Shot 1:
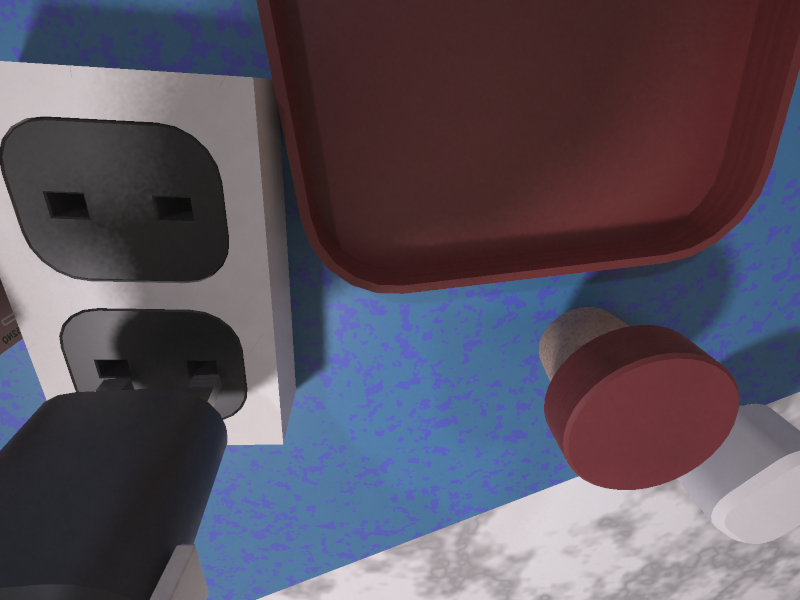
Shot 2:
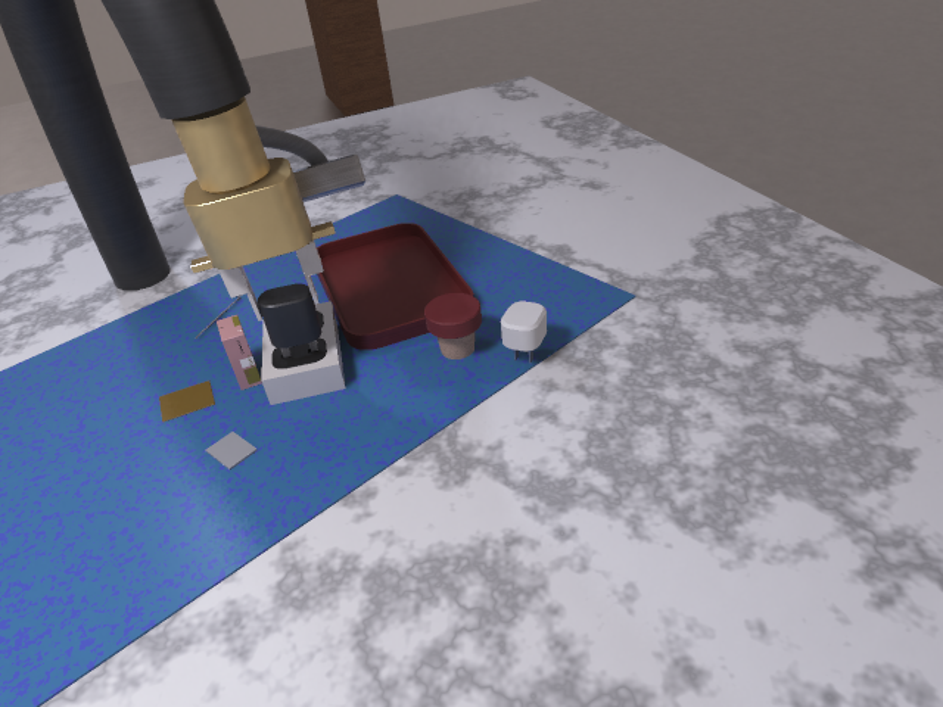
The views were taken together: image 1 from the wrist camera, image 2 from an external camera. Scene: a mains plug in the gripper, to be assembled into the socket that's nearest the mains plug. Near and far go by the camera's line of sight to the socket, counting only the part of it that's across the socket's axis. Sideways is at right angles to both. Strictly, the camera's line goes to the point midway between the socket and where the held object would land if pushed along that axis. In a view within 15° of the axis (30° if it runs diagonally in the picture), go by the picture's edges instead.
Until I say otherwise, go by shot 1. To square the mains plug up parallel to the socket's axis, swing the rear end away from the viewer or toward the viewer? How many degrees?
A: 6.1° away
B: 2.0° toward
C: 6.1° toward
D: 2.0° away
B
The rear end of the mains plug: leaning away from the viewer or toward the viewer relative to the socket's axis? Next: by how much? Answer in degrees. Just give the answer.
Away, 2.0°
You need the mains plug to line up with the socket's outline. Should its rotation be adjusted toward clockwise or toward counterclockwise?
It should be adjusted toward clockwise.
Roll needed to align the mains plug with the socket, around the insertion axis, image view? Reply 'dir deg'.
cw 2.7
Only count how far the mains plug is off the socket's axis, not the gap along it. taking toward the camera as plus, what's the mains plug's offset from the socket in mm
-1.0 mm
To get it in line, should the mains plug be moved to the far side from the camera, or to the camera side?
To the camera side, 1.0 mm.
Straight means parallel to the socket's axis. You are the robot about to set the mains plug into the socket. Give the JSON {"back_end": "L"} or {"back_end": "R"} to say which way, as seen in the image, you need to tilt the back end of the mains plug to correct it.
{"back_end": "L"}
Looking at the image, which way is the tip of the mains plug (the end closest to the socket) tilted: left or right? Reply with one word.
left
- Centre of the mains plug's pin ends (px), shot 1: (165, 381)
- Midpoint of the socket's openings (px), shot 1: (158, 369)
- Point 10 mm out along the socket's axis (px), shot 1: (139, 393)
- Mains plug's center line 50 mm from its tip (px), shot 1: (43, 588)
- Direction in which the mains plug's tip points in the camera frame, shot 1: [-0.09, -0.49, 0.87]
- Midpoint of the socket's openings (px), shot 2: (299, 352)
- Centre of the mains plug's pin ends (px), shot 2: (301, 352)
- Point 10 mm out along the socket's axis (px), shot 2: (296, 343)
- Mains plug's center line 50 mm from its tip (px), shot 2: (286, 302)
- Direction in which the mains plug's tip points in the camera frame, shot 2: [0.06, 0.76, 0.65]
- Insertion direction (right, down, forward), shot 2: [0.10, 0.79, 0.61]
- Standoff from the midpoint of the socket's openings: 1.6 mm
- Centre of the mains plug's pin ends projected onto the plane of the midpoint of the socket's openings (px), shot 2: (301, 354)
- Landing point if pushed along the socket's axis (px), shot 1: (167, 377)
